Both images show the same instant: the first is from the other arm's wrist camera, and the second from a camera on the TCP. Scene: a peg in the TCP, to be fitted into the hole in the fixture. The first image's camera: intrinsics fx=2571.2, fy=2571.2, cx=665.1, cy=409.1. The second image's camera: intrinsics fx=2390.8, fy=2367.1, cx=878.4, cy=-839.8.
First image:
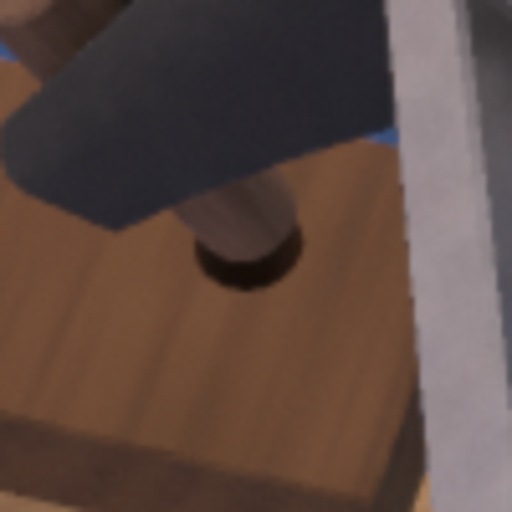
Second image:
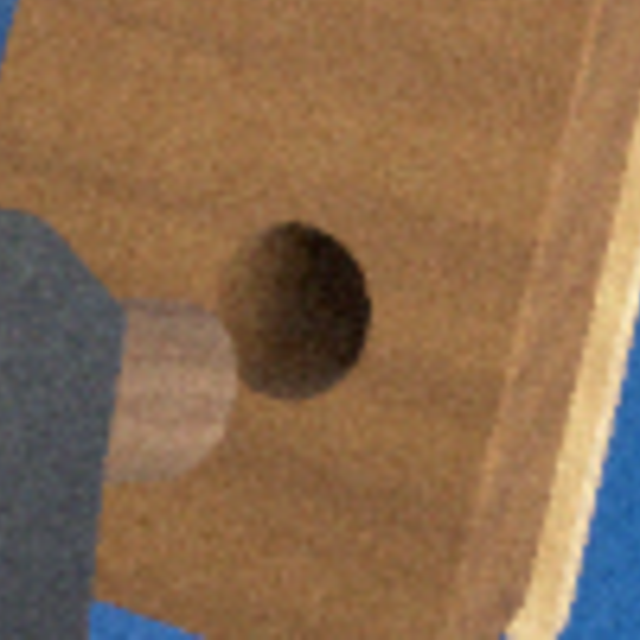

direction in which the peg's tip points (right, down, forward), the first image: [0.26, 0.35, 0.90]
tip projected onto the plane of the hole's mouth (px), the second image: (241, 340)
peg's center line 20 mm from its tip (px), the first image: (144, 105)
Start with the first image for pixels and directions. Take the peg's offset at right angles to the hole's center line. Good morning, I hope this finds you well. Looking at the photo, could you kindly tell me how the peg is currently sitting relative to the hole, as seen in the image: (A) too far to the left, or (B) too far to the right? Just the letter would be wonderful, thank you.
B
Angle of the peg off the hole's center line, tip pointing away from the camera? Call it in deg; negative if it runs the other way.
3
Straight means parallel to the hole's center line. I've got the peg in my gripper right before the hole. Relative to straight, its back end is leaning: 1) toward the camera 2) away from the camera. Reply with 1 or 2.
1
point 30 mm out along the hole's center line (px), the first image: (196, 31)
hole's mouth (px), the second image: (291, 311)
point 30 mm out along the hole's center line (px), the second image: (8, 502)
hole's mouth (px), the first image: (249, 244)
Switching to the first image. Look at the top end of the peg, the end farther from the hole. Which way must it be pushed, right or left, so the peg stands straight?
Right
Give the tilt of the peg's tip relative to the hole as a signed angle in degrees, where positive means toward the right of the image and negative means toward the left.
+17°
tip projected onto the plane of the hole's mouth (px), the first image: (265, 273)
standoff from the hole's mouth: 8.8 mm
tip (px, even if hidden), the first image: (251, 217)
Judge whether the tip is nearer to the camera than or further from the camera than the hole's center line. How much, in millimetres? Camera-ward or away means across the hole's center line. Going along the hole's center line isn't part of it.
3.2 mm nearer
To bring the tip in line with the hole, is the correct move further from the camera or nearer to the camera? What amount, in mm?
3.2 mm further
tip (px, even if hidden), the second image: (169, 389)
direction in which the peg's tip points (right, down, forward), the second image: [0.29, 0.44, 0.85]
